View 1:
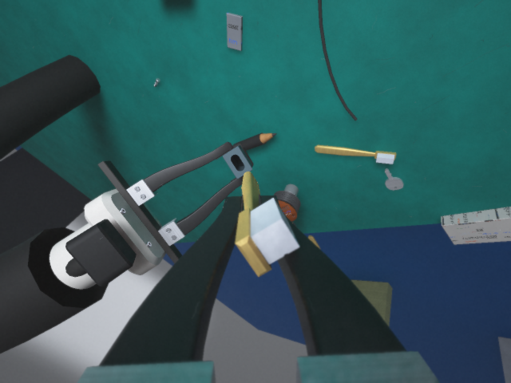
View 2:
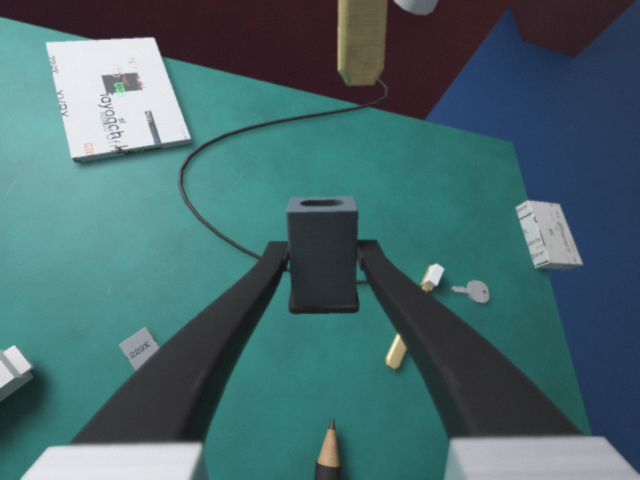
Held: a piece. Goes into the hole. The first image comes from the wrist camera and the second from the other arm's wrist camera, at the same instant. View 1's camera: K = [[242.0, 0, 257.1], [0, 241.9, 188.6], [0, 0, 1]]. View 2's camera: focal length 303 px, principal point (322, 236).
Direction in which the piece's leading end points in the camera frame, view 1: [-0.03, -0.21, 0.98]
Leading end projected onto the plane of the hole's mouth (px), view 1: (250, 172)
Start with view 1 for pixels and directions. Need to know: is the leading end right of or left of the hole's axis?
Right
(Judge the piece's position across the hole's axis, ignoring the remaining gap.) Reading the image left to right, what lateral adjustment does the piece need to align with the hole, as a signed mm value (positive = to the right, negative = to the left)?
-11 mm
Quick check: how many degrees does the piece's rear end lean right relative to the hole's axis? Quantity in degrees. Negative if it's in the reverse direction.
0
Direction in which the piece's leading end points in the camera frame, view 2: [0.02, 0.92, 0.40]
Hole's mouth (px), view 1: (237, 162)
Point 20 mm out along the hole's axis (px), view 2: (321, 141)
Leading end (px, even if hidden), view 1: (250, 179)
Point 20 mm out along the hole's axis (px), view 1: (236, 165)
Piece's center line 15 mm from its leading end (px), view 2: (362, 26)
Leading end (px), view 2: (360, 84)
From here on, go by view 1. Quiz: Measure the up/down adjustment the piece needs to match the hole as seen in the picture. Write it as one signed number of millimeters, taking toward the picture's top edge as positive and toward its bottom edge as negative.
+8 mm
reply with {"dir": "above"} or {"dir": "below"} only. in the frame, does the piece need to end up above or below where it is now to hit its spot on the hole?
{"dir": "above"}
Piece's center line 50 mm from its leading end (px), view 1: (251, 197)
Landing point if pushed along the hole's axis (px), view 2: (357, 198)
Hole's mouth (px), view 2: (322, 203)
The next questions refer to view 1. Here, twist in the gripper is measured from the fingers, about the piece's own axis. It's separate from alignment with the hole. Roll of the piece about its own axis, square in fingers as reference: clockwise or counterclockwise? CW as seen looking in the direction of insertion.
Counterclockwise
